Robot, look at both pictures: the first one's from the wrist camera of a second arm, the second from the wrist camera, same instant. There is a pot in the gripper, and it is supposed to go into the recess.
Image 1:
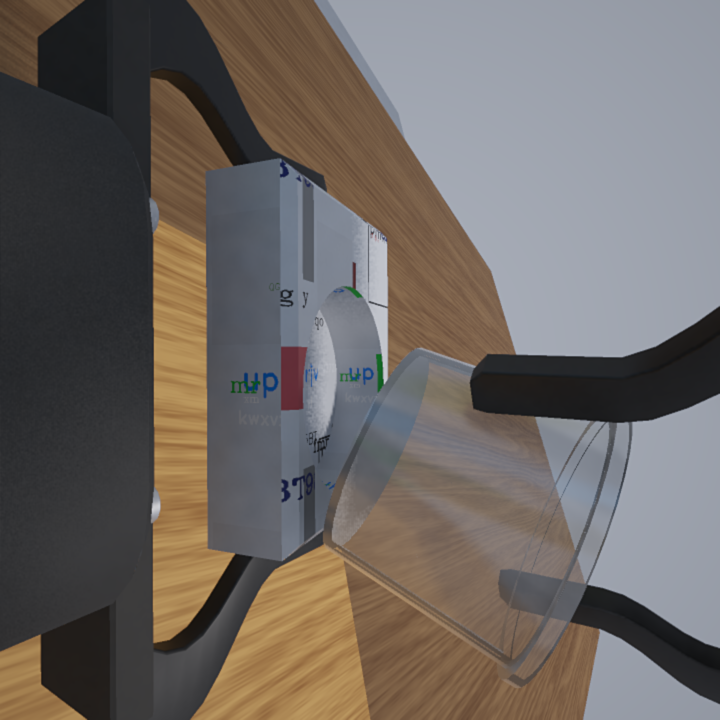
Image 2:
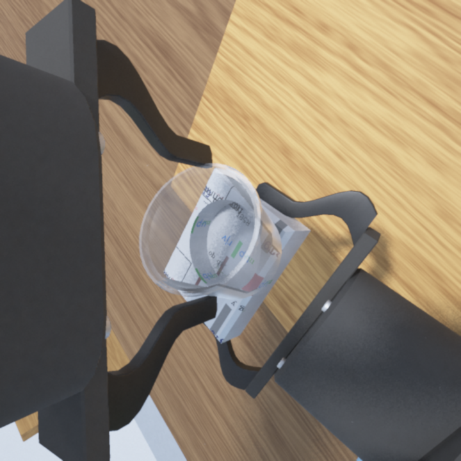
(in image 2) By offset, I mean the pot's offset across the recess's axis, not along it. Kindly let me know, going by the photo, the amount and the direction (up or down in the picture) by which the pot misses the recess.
Down, 3.2 mm

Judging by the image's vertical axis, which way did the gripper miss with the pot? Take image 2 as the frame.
Down

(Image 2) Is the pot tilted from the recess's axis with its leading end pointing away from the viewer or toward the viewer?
Away

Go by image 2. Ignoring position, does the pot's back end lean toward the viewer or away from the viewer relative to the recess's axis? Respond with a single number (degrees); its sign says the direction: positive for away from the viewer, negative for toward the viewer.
-14.2

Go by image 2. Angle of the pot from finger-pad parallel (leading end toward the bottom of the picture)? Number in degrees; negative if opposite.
19.3

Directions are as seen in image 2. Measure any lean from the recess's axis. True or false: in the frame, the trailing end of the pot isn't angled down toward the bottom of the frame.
True

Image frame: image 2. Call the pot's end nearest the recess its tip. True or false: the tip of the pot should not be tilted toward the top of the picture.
False

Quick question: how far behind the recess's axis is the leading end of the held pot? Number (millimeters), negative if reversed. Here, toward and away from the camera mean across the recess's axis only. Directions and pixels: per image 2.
-17.4

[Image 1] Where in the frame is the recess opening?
(351, 389)

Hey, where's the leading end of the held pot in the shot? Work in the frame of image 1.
(380, 447)

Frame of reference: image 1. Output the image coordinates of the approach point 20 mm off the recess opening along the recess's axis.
(444, 390)

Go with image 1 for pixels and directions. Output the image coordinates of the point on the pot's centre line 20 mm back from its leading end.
(488, 500)

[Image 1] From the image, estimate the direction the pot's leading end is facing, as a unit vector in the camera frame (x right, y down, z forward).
[-0.87, -0.38, 0.31]

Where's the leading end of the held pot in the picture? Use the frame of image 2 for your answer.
(236, 252)

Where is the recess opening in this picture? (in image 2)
(221, 246)

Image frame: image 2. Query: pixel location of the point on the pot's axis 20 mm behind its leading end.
(213, 237)

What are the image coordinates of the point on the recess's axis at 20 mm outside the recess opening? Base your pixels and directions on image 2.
(191, 248)

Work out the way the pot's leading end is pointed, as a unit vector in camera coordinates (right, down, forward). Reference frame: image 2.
[0.42, 0.32, 0.85]

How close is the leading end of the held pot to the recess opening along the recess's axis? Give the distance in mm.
11.7 mm

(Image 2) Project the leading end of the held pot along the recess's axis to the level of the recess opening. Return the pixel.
(252, 250)

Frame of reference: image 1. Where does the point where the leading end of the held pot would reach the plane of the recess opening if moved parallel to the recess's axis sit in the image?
(320, 443)

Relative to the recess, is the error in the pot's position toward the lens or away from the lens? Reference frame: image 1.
Toward the lens

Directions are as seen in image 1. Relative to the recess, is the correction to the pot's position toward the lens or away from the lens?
Away from the lens
